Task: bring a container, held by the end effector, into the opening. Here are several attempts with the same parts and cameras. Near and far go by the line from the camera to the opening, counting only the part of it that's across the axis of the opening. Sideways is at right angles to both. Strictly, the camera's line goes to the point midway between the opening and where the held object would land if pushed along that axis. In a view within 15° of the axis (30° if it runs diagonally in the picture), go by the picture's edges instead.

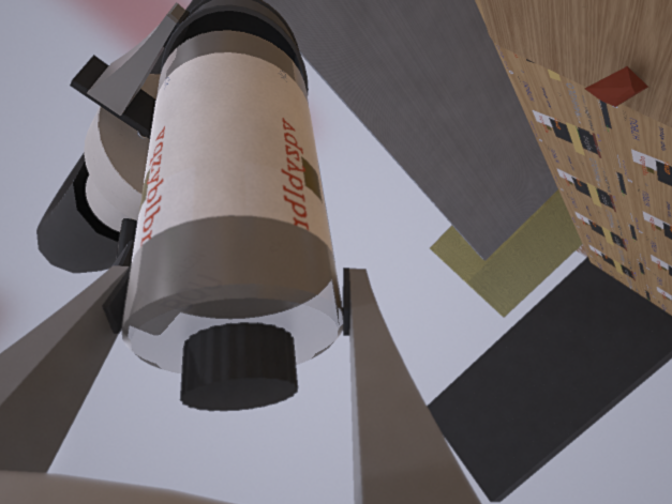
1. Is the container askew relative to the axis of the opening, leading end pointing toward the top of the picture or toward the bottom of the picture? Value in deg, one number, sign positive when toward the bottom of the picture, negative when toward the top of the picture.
-21
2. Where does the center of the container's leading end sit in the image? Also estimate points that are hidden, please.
[236, 98]
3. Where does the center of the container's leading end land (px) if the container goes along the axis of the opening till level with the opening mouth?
[237, 89]
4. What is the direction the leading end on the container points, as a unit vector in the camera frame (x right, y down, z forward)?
[-0.14, -0.83, 0.54]

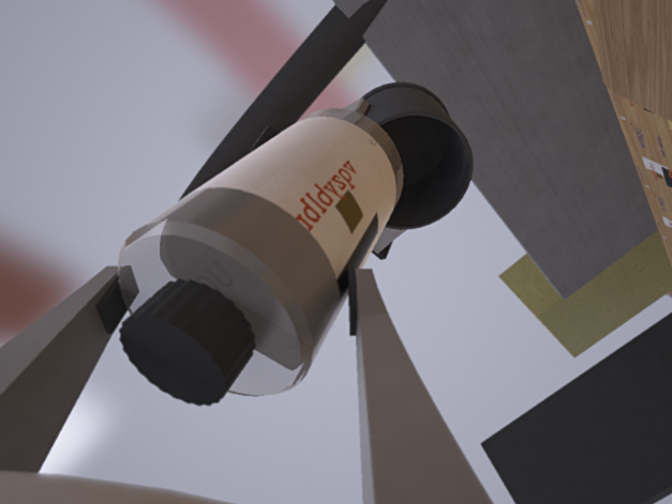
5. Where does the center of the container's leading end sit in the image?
[341, 171]
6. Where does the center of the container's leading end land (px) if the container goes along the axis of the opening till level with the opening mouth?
[341, 160]
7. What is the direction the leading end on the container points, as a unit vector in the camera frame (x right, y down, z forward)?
[0.35, -0.53, 0.77]

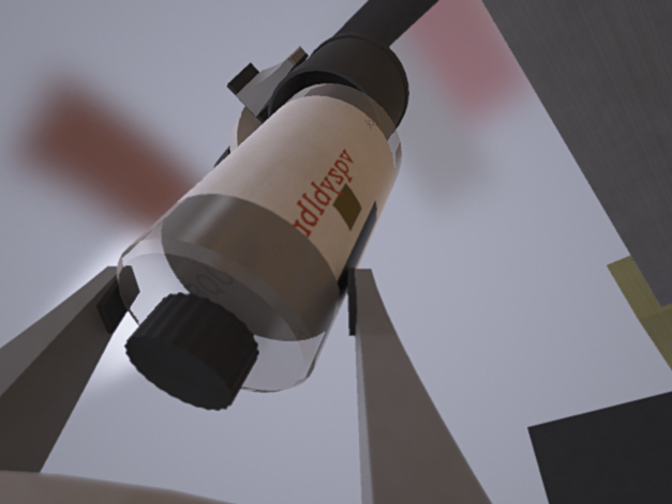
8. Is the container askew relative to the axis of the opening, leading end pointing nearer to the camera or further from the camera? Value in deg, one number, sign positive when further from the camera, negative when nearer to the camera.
0
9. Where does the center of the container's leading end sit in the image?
[338, 148]
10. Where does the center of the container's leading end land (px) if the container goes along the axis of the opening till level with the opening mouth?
[356, 123]
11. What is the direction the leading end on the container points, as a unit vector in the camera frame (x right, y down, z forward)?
[0.33, -0.64, 0.70]

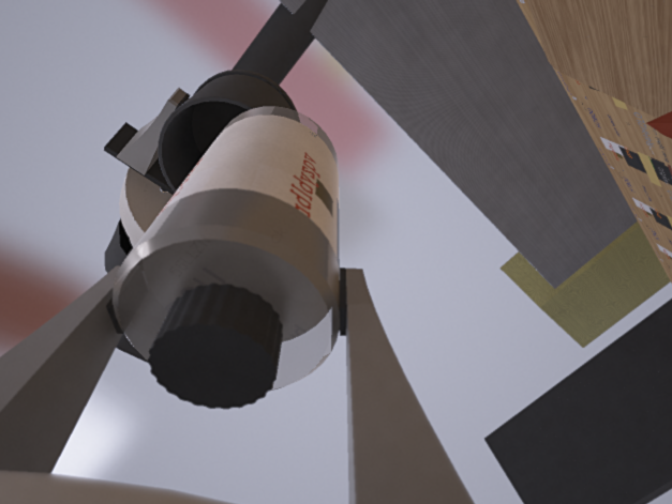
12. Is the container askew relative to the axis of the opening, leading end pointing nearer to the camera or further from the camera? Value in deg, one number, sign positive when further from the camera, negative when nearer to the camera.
0
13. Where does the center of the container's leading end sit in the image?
[277, 168]
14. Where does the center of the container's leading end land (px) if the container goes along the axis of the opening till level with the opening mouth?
[278, 164]
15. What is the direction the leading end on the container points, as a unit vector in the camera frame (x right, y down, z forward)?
[0.01, -0.56, 0.83]

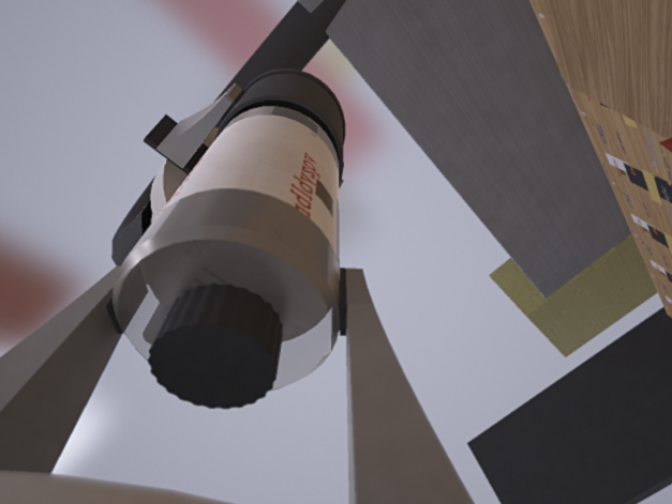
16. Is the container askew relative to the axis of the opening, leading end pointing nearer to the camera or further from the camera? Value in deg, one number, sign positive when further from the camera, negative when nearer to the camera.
0
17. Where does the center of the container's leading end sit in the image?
[277, 168]
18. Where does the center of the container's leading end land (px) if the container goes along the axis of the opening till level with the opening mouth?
[278, 163]
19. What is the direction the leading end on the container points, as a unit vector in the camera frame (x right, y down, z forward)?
[0.01, -0.56, 0.83]

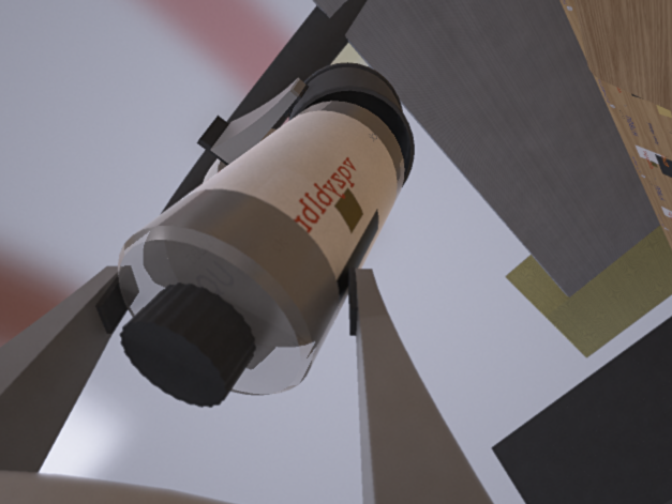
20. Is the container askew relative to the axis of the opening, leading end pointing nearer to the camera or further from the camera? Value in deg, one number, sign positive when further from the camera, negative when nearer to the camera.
-2
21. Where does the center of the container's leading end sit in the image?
[342, 165]
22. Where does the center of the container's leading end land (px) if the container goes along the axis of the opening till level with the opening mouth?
[342, 158]
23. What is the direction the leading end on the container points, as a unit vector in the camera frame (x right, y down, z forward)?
[0.35, -0.56, 0.75]

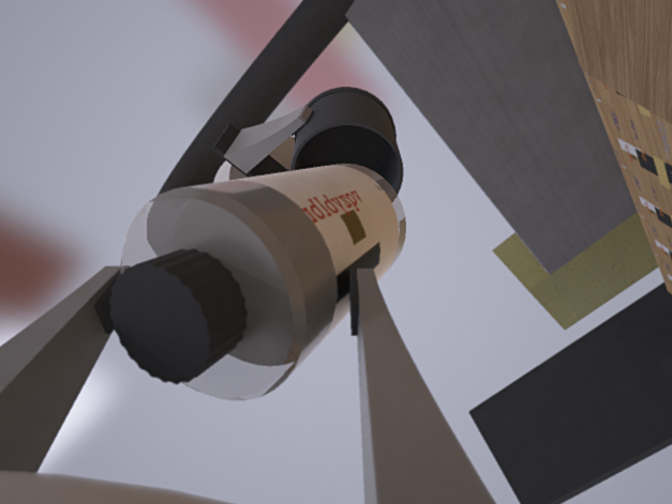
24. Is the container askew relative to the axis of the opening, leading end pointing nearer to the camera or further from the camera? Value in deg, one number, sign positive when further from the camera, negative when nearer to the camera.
23
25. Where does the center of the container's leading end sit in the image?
[348, 224]
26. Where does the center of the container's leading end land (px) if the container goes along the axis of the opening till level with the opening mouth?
[346, 184]
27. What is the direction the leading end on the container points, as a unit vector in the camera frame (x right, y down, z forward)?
[0.39, -0.26, 0.89]

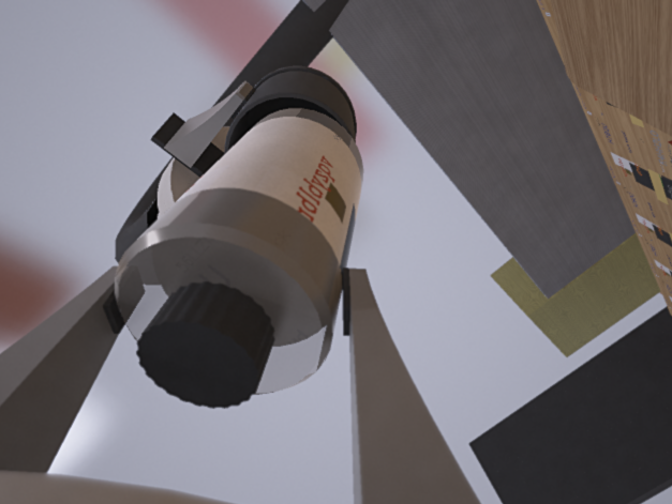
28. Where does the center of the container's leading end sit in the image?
[302, 170]
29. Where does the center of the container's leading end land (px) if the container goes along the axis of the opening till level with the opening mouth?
[303, 167]
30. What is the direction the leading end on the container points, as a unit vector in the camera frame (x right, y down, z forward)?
[0.14, -0.55, 0.82]
